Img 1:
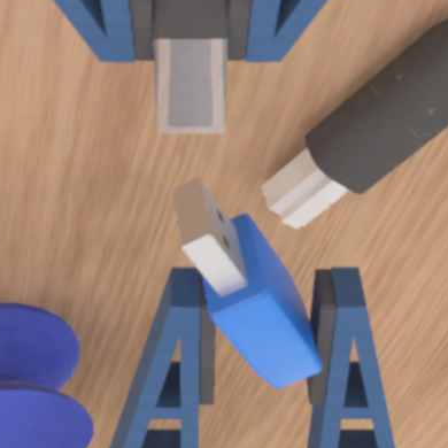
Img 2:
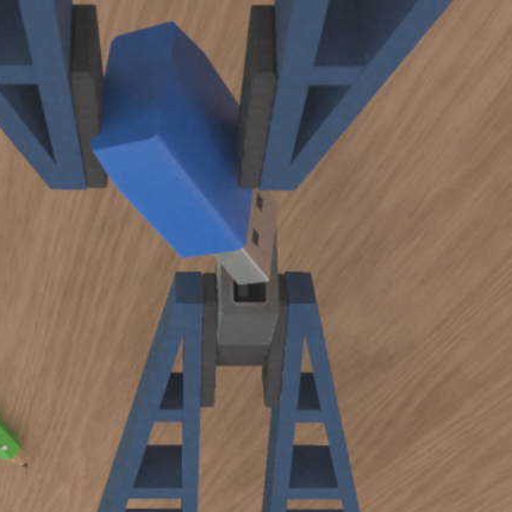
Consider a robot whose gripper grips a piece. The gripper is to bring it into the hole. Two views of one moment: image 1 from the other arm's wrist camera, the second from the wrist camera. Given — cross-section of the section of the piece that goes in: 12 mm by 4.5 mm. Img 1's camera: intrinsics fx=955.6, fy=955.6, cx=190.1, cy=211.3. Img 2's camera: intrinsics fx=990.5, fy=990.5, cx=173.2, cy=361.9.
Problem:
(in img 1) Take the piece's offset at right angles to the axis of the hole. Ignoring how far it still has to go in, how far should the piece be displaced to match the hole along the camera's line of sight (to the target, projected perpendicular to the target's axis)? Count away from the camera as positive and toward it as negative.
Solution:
+4.0 mm

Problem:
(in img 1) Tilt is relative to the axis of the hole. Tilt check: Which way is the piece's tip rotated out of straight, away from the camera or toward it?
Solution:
The tip is rotated 8° toward the camera.

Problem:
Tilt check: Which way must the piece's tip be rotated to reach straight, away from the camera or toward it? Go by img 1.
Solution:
The tip must be rotated 8° away from the camera.

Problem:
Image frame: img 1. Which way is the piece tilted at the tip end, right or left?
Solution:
Left

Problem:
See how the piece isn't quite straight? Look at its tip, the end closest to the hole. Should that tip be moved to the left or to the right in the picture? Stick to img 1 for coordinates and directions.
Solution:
Right

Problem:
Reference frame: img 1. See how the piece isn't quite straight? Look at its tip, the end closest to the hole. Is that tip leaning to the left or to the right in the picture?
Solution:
Left
